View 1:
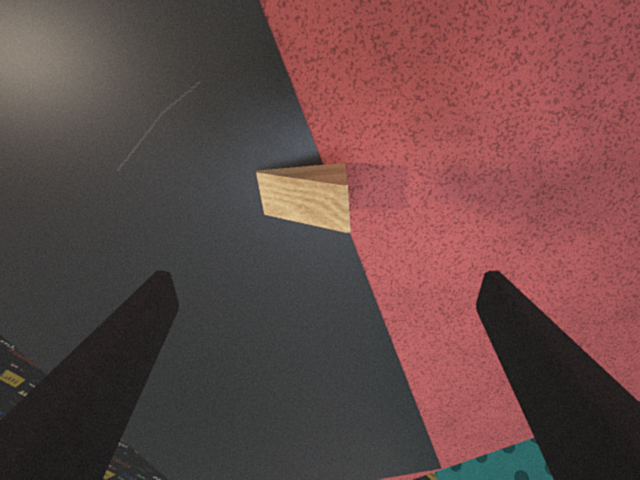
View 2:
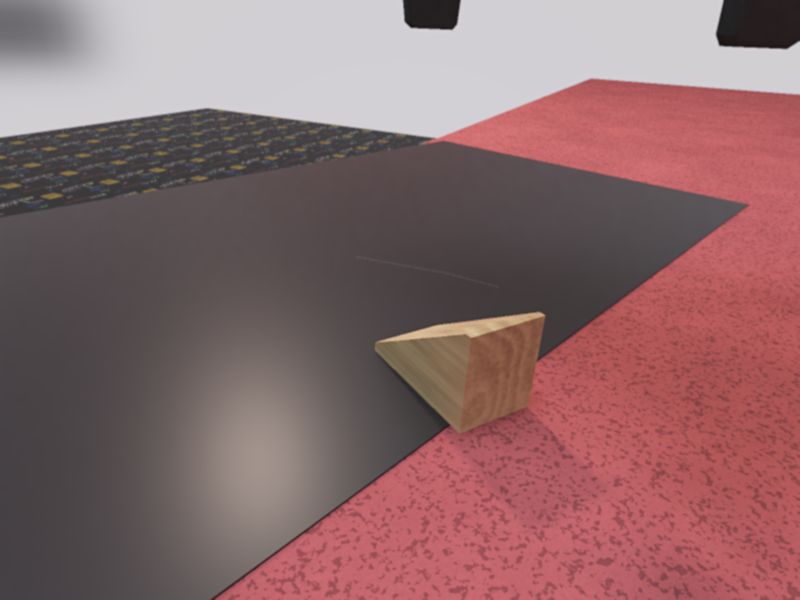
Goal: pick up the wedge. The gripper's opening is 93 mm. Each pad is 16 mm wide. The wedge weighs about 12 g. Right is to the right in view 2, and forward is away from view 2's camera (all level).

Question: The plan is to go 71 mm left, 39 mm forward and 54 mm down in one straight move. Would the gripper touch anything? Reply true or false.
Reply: false
